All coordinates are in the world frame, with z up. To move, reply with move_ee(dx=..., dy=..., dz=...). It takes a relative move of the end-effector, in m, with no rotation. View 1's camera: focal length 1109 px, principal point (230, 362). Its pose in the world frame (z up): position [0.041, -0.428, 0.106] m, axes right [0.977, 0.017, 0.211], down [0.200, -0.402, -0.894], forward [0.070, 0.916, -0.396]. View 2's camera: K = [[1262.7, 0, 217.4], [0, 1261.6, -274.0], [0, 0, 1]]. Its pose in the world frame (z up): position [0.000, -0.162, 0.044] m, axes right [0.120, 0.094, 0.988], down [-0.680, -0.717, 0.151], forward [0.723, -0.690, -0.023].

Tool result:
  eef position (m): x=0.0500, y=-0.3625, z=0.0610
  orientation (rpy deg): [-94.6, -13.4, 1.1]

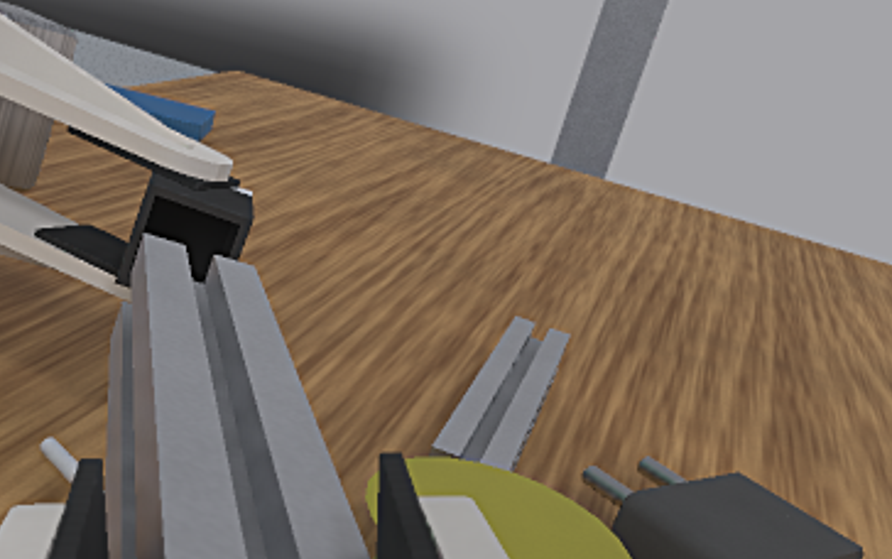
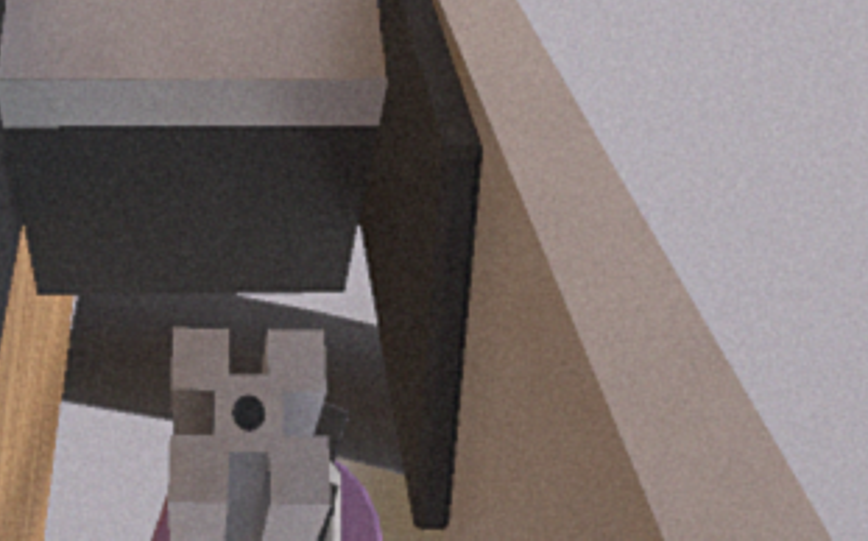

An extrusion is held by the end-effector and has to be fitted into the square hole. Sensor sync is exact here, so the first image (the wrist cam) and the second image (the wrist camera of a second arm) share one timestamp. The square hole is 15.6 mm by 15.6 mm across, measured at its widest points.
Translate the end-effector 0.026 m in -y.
move_ee(dx=0.0000, dy=-0.0260, dz=0.0000)
